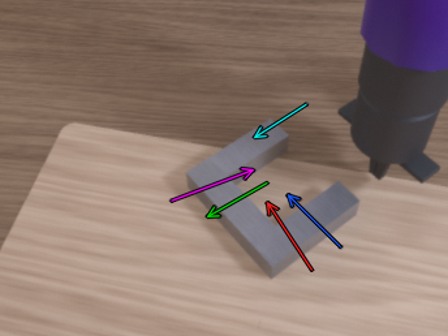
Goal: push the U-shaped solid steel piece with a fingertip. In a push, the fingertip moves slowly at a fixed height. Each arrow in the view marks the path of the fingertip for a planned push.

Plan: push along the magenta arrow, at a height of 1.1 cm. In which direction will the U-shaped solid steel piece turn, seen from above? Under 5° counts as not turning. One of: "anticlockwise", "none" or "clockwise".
clockwise
